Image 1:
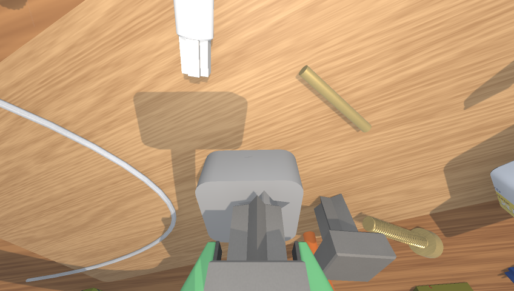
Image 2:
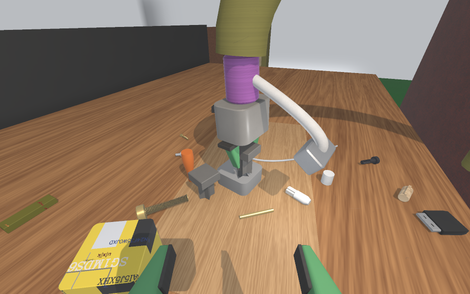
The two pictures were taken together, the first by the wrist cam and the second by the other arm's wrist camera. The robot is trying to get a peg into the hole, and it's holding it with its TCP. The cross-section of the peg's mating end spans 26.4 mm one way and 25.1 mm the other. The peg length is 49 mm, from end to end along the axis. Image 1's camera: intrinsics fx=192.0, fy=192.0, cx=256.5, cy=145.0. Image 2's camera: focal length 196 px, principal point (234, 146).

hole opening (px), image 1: (264, 208)
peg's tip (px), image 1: (257, 210)
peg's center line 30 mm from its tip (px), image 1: (257, 268)
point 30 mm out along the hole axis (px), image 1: (266, 261)
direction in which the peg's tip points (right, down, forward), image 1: [0.00, -0.59, 0.81]
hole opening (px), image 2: (240, 172)
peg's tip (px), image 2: (245, 170)
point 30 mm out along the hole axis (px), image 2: (241, 158)
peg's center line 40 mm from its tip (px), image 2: (245, 150)
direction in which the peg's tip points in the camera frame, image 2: [0.01, 0.84, 0.54]
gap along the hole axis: 5.3 mm
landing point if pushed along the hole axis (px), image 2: (244, 172)
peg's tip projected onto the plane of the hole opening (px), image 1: (257, 202)
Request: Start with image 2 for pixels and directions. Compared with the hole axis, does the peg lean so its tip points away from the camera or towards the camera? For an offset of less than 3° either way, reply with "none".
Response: none
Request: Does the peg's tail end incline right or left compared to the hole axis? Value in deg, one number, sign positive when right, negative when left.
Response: 0.0
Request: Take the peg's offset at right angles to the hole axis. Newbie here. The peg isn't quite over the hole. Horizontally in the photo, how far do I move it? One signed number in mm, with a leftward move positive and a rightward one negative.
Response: +6.9 mm
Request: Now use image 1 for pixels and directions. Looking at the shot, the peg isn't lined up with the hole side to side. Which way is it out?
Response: Left
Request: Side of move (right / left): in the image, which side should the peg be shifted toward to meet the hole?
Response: Right
